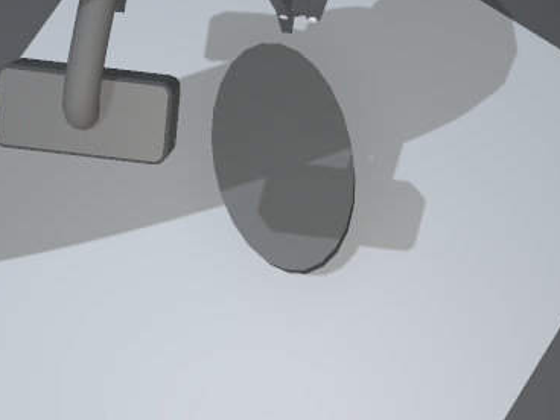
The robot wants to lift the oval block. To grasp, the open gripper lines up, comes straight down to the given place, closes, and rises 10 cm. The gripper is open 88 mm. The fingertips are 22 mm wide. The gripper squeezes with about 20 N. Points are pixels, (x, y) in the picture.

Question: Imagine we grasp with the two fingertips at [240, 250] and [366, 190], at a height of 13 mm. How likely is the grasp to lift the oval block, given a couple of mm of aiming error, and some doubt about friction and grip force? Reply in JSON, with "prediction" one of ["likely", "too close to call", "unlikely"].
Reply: {"prediction": "likely"}
